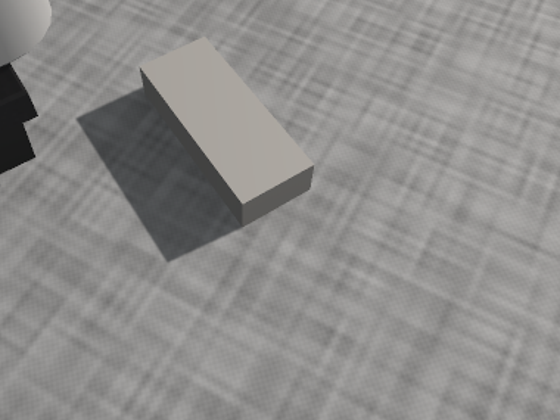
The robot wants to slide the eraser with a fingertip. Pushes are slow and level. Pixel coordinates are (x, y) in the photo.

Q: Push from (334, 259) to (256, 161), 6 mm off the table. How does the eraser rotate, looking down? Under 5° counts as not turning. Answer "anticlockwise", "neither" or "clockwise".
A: neither

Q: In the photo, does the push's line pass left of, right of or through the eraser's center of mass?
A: Through it

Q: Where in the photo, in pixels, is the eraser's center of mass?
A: (222, 126)
